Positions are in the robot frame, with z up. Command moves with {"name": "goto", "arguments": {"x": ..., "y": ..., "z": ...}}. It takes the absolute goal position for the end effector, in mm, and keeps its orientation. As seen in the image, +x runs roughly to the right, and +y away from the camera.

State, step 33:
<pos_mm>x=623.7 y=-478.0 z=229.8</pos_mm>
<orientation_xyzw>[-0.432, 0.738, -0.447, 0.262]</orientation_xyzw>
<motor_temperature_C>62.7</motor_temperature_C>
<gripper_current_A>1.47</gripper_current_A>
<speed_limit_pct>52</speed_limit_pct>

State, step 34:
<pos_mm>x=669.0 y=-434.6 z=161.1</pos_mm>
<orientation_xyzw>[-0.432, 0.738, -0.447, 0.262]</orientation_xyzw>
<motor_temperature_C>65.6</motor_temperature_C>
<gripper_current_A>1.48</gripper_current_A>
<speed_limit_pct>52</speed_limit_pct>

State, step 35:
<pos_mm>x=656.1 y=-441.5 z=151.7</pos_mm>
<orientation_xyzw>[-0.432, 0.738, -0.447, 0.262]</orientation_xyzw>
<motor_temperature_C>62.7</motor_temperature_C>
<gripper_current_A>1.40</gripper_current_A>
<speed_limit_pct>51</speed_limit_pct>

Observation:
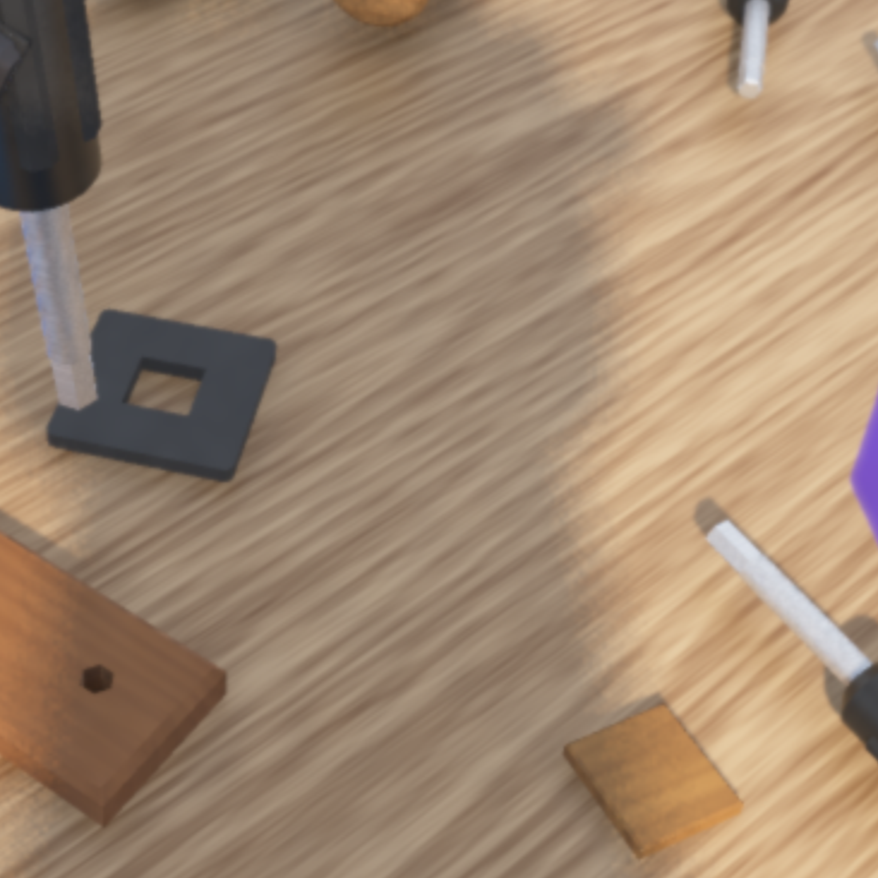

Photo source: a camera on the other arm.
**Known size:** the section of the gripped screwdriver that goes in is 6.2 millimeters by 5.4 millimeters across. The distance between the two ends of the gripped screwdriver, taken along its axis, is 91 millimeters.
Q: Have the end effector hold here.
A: {"name": "goto", "arguments": {"x": 656.1, "y": -441.5, "z": 151.7}}

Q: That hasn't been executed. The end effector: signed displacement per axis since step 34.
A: x=-12.9 y=-6.9 z=-9.4

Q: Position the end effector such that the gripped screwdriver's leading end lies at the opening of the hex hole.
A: {"name": "goto", "arguments": {"x": 655.6, "y": -435.0, "z": 72.7}}
